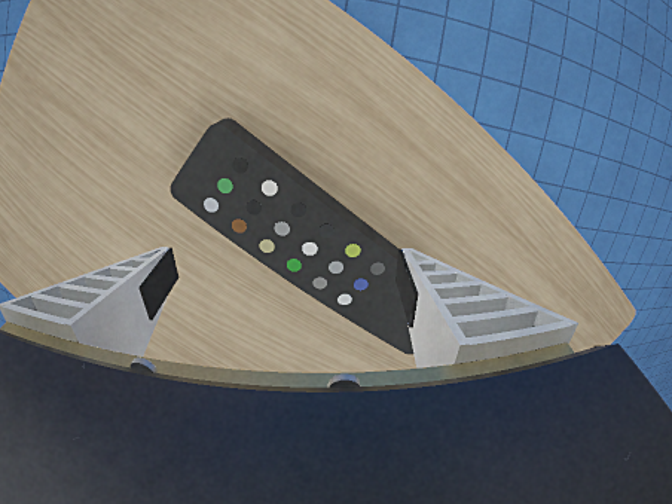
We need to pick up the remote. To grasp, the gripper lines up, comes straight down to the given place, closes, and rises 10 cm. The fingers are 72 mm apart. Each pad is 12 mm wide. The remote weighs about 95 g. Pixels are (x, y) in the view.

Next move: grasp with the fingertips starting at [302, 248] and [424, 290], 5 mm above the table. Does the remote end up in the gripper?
No.
